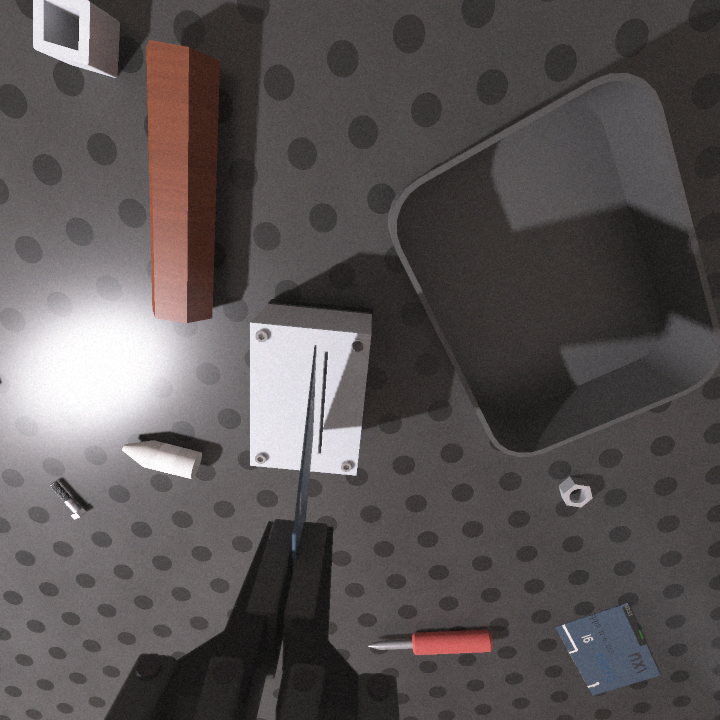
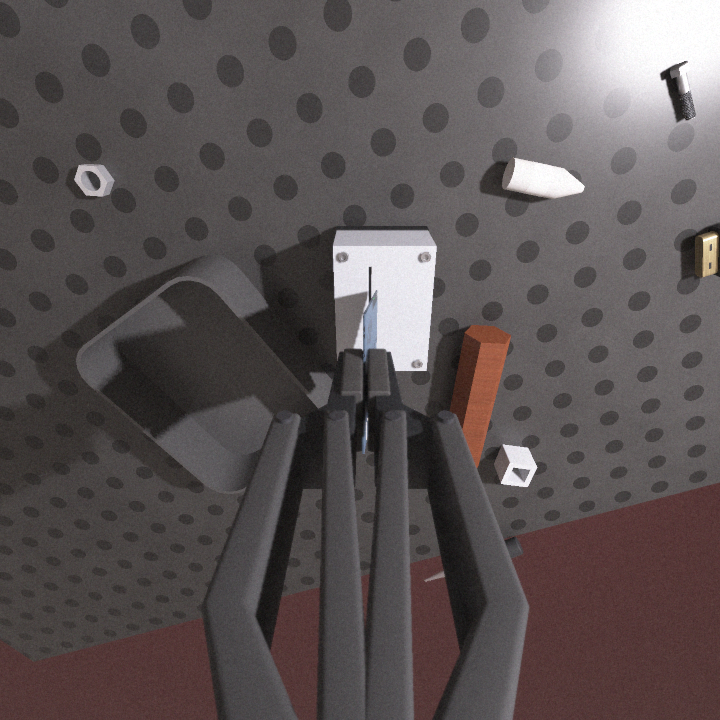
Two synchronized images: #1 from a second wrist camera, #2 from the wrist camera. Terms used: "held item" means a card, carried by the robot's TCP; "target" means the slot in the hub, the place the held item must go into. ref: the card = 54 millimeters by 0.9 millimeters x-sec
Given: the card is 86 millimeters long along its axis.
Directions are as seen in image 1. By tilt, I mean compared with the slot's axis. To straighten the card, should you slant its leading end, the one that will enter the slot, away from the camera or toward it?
away

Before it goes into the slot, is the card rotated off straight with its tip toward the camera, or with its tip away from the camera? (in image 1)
It's rotated with its tip toward the camera.

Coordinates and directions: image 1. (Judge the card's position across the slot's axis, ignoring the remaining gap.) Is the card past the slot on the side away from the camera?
No

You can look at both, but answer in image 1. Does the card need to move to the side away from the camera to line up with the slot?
Yes

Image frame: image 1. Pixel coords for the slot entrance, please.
[323, 405]

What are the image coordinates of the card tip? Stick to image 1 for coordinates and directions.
[313, 394]

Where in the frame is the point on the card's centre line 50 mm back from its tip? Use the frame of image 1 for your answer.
[304, 486]

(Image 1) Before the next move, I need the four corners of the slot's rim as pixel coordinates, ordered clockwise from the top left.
[325, 353], [328, 354], [321, 451], [318, 451]

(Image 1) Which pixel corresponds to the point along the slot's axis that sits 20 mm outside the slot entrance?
[317, 425]

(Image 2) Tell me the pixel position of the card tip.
[376, 338]

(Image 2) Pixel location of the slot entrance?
[369, 313]

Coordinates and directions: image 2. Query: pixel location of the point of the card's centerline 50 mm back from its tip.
[370, 361]

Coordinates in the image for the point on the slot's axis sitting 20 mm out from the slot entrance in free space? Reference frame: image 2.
[369, 329]

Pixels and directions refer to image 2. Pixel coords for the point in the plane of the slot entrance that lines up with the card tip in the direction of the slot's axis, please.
[375, 330]

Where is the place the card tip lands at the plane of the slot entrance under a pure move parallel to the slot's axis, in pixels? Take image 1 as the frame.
[316, 384]
